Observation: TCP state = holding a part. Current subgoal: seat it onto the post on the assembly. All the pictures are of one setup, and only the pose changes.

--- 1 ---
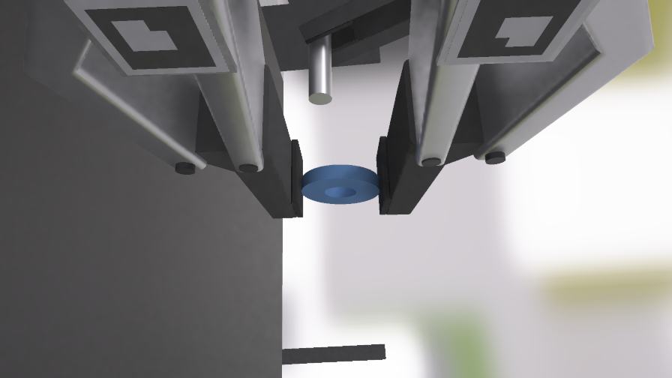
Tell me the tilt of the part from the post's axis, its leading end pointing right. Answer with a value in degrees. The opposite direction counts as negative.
+1
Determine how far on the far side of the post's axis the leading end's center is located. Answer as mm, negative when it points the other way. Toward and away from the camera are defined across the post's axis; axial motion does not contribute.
+3

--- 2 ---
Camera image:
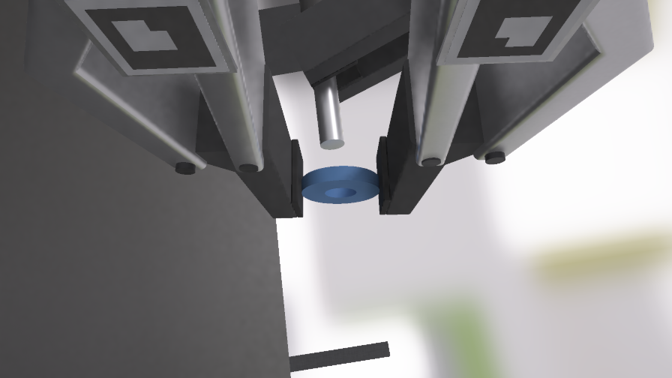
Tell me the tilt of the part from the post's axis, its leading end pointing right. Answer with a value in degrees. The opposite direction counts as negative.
+5
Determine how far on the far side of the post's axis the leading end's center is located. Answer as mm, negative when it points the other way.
+4

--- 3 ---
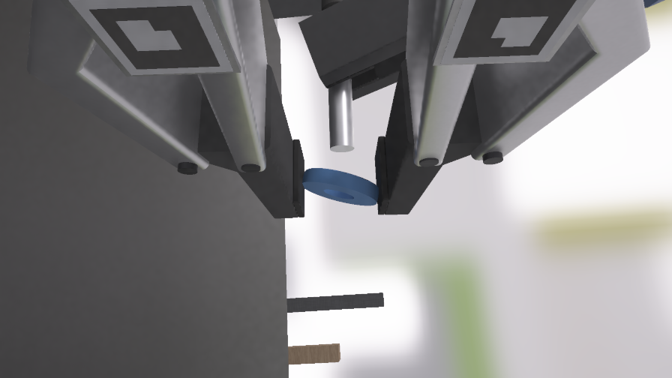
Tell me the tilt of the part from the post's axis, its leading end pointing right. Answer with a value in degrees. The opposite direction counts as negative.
+16
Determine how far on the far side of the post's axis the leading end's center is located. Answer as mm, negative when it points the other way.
0
